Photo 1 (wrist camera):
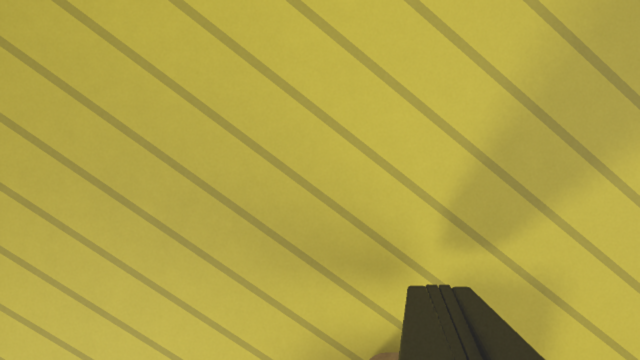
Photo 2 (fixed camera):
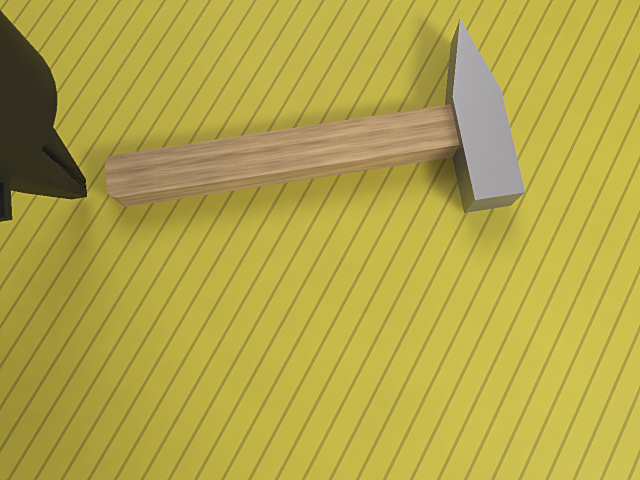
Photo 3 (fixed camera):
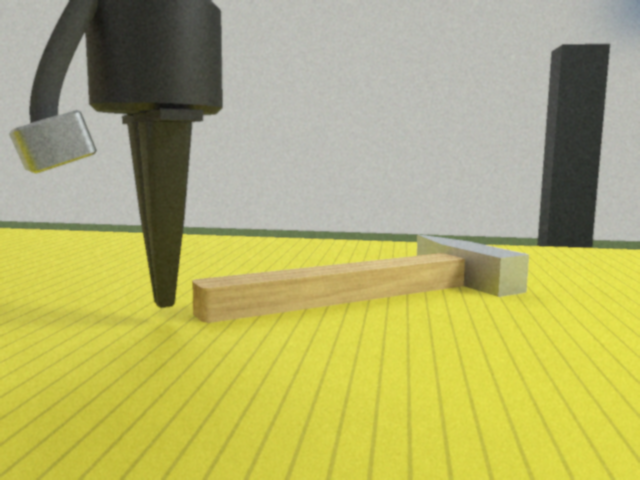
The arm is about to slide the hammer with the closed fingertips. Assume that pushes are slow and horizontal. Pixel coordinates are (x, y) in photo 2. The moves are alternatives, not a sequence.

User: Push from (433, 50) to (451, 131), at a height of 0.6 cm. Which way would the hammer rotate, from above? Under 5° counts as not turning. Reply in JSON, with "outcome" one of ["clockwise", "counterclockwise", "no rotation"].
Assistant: {"outcome": "no rotation"}

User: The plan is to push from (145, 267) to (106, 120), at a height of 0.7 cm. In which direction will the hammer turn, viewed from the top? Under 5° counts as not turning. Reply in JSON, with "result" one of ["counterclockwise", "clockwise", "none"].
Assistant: {"result": "clockwise"}

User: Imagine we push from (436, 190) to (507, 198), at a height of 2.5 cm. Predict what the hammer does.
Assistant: It slides, and turns counterclockwise by about 20° (seen from above).

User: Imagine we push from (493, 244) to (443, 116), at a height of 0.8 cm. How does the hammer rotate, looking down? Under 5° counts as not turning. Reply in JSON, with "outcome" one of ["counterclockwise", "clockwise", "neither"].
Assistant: {"outcome": "neither"}

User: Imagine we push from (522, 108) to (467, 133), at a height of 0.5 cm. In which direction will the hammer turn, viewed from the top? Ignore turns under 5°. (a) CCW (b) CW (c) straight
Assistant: c

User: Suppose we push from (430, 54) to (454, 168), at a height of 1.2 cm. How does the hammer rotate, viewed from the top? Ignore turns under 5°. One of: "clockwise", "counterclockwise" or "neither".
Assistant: counterclockwise

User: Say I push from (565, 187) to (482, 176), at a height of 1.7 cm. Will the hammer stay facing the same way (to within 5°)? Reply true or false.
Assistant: false

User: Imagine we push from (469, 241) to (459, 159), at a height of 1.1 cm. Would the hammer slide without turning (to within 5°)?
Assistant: Yes.

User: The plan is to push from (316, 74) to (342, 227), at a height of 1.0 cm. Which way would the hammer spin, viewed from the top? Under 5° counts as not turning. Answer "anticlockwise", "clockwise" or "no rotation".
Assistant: anticlockwise

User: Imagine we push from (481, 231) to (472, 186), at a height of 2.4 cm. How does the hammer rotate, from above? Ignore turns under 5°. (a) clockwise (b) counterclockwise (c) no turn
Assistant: c
